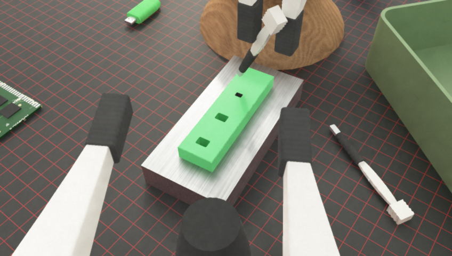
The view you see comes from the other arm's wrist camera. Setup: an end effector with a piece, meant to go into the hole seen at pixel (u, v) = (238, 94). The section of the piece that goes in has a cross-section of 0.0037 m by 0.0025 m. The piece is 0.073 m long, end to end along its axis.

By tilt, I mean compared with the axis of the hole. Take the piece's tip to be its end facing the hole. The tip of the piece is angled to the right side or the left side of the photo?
It is angled to the left side.

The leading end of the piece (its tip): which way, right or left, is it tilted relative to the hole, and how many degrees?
Left, 13.4°

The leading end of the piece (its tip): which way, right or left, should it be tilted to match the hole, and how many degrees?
Right, 13.4°

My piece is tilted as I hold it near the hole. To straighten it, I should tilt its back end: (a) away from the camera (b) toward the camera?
a

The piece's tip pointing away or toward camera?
away

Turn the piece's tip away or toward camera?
toward

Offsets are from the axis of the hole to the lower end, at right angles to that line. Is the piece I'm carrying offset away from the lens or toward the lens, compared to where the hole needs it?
It's offset away from the lens.

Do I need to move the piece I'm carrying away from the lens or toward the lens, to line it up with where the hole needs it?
I need to move it toward the lens.
